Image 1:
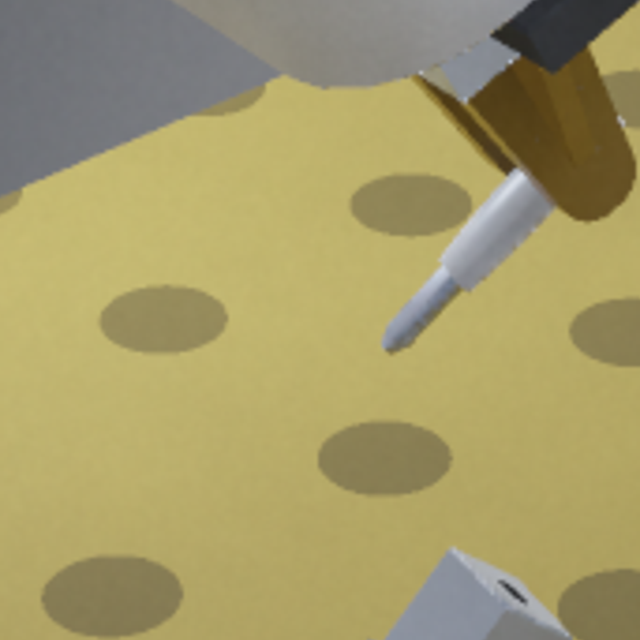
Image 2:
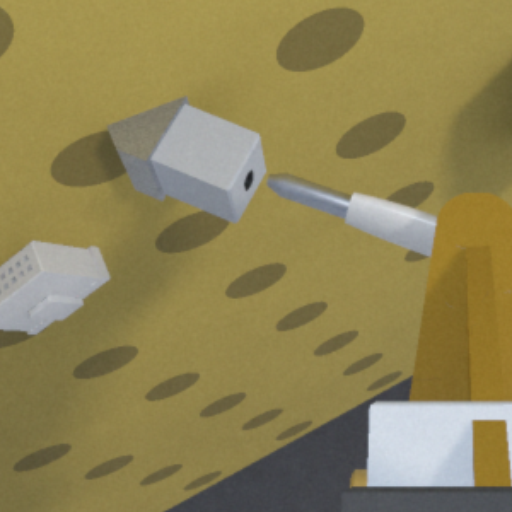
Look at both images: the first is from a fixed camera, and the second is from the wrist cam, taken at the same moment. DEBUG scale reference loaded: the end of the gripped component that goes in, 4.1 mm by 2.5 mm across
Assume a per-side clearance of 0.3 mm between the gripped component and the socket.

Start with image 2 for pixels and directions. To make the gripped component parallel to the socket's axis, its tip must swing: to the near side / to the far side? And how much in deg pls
Far side, 7°

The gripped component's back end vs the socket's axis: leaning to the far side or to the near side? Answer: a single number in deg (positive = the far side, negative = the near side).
+7

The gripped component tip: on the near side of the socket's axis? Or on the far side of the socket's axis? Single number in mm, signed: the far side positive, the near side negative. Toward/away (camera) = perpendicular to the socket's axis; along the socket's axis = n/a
-30.3

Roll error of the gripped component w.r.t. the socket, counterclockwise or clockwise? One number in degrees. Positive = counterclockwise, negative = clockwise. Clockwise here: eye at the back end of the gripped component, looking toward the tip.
-4

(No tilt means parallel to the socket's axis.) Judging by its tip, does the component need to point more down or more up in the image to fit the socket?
up

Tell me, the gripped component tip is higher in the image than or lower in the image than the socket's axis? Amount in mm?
Higher, 1.2 mm

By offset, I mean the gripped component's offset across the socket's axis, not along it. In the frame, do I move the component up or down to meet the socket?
down

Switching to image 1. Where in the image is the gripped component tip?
(385, 349)

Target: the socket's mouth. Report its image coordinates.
(513, 591)

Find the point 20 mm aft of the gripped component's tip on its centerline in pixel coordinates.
(507, 219)

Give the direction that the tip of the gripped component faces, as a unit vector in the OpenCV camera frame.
[-0.68, 0.73, 0.07]

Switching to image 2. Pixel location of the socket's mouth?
(249, 180)

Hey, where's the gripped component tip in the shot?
(268, 179)

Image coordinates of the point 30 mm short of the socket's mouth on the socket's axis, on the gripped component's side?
(417, 249)

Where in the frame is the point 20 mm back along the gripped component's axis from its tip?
(411, 229)

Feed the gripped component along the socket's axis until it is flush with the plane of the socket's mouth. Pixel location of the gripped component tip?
(192, 148)

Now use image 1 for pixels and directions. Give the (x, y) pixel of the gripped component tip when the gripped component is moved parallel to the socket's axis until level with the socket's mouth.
(328, 430)

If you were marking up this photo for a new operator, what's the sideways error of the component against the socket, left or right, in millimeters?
Left, 26.9 mm

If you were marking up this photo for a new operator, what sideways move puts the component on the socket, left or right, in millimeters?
Right, 26.9 mm
